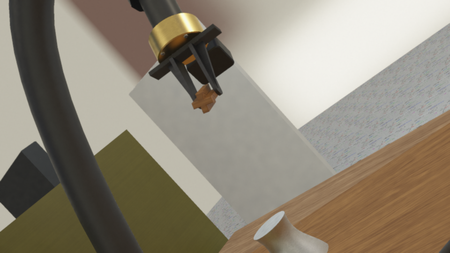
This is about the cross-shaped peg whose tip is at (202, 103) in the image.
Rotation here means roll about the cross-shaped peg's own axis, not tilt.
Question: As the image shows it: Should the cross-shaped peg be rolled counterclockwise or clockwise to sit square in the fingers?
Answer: Counterclockwise
